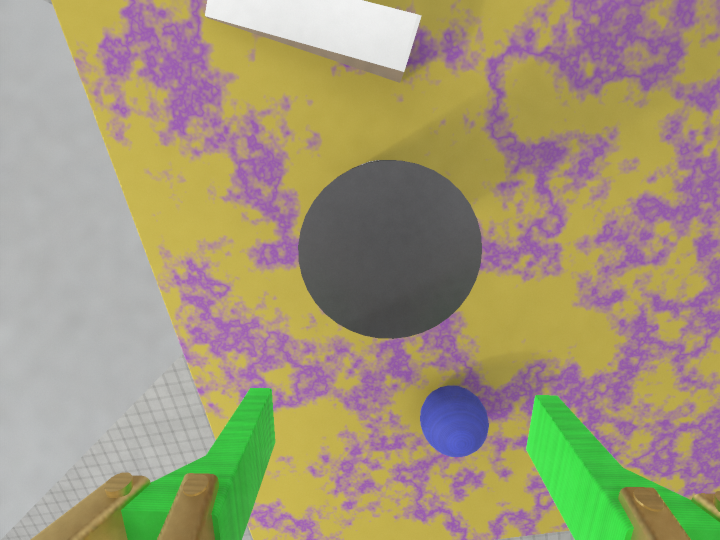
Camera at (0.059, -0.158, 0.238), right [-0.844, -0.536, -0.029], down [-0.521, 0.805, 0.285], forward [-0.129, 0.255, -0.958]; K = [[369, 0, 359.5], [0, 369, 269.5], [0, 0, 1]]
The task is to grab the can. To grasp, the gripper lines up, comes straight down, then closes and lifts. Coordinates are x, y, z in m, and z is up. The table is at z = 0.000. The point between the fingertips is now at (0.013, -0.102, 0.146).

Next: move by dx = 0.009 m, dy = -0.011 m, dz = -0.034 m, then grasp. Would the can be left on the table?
Yes
